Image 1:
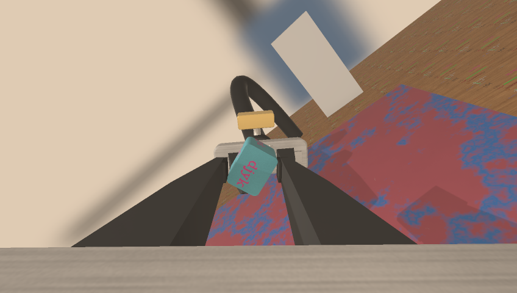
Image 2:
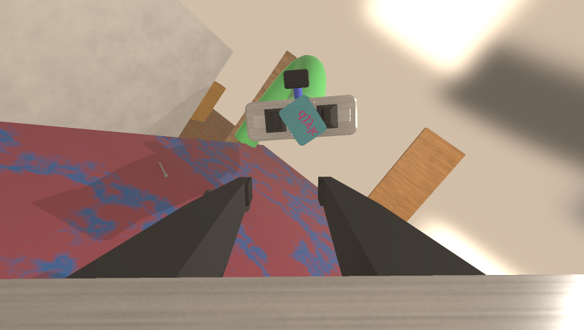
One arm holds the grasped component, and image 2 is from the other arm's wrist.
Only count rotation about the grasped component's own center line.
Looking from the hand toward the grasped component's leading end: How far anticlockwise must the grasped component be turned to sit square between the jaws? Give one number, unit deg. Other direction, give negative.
30

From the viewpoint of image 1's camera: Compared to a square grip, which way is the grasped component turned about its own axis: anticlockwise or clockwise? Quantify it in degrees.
Clockwise, 30°

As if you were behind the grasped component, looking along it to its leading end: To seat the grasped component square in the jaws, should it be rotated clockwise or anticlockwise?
Anticlockwise
